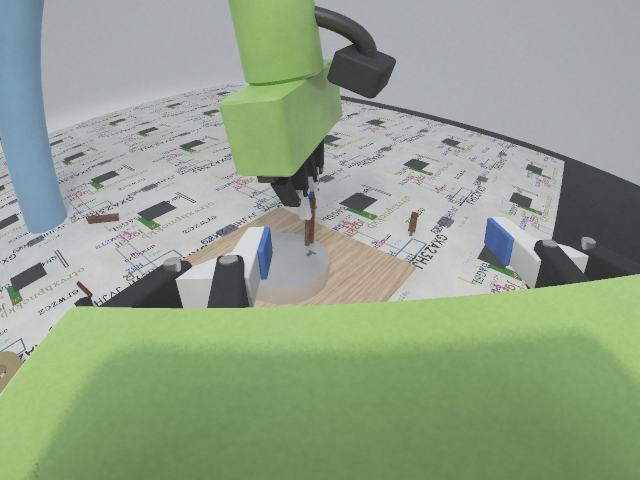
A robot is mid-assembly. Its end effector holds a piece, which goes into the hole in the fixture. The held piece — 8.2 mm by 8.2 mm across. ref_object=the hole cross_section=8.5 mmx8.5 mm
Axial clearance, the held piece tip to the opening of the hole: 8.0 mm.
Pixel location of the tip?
(308, 243)
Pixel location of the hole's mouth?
(310, 253)
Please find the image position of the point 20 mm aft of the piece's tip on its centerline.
(308, 224)
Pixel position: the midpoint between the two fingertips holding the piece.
(309, 211)
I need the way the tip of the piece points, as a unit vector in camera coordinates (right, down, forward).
[-0.05, 0.85, 0.53]
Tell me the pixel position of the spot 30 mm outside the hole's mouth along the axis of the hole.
(310, 225)
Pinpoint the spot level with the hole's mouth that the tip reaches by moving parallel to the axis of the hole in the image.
(307, 250)
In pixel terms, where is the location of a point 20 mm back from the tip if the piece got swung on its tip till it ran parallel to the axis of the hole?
(308, 225)
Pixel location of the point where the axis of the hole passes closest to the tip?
(310, 246)
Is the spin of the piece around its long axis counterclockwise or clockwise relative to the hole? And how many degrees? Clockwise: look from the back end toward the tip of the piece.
Can't tell exactly from this view: probably between 8° clockwise and 37° counterclockwise. I'd look again from closer, or from another side.
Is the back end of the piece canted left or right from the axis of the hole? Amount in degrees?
1° right
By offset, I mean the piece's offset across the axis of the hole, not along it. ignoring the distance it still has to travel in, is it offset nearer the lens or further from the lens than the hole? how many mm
further from the lens, 4.3 mm
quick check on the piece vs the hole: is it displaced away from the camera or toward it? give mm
away from the camera, 4.3 mm
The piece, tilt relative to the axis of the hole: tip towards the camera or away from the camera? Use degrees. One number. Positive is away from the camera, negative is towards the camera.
-2
